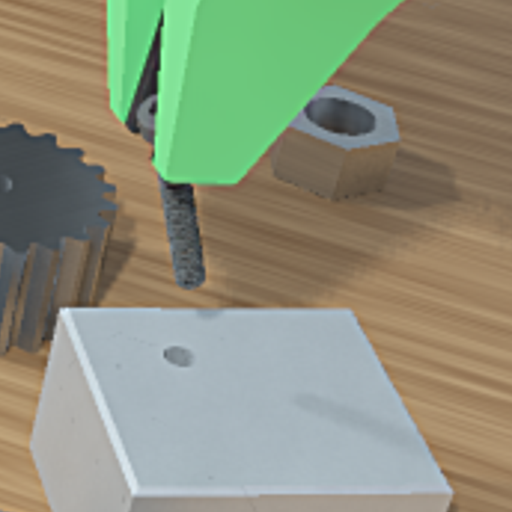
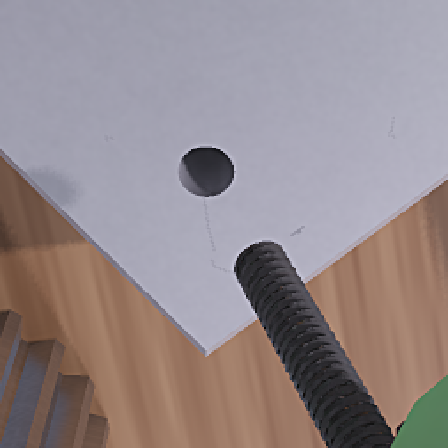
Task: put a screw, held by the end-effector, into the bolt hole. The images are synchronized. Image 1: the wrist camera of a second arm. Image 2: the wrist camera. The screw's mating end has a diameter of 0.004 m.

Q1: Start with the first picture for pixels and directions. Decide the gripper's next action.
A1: Tilt the screw's back end 16 deg to the right and 18 deg away from the viewer, pivoting on its leading end. Move the screw 1.3 mm to the right and 4.2 mm away from the viewer. Then guide it straight in.
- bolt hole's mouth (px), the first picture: (180, 356)
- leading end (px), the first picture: (190, 279)
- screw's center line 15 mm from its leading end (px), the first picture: (177, 195)
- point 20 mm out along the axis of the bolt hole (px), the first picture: (214, 229)
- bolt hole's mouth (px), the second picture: (206, 171)
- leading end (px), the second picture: (258, 261)
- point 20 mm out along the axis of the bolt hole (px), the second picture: (192, 300)
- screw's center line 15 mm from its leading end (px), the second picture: (342, 408)
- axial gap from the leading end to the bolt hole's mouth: 14.6 mm
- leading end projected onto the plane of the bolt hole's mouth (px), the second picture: (260, 172)
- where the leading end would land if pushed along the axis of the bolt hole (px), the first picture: (165, 371)
